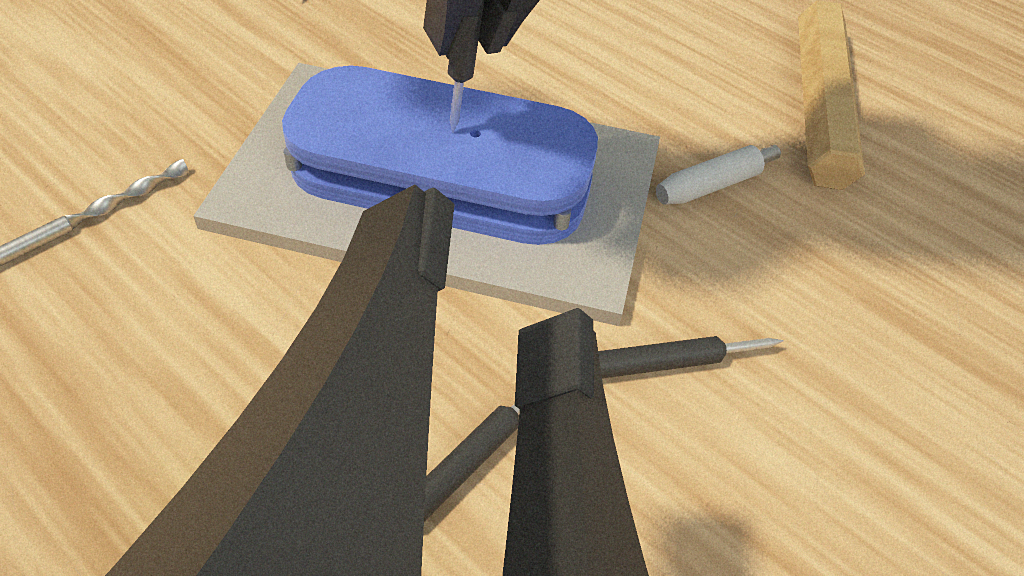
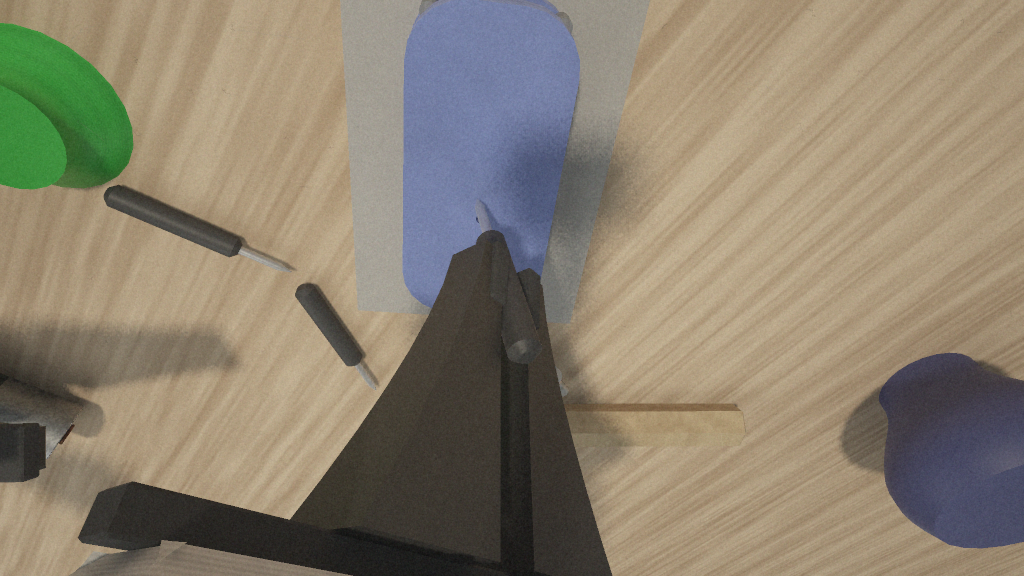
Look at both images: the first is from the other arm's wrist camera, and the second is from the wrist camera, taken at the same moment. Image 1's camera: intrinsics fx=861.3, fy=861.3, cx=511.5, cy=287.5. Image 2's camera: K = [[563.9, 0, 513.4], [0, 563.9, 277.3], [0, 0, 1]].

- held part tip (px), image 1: (452, 132)
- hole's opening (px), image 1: (475, 133)
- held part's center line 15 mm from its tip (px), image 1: (458, 91)
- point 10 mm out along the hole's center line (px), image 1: (476, 109)
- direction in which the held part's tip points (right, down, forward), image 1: [-0.16, 0.74, 0.65]
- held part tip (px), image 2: (477, 198)
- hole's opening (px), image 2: (481, 219)
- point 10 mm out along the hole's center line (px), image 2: (481, 236)
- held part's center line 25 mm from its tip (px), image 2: (493, 250)
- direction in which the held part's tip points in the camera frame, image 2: [-0.22, -0.66, 0.72]
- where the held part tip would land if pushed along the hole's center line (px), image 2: (477, 198)
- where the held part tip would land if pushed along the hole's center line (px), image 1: (452, 133)

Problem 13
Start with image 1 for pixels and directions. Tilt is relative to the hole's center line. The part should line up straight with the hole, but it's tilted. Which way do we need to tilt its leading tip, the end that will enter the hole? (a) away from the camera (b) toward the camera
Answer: a

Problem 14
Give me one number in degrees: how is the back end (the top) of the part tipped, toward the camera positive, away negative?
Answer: -10°

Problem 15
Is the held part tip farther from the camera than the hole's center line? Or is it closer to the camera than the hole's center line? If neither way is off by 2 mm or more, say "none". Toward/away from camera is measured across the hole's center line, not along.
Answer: none

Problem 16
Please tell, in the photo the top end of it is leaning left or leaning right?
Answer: right

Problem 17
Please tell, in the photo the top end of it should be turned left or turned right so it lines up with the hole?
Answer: left
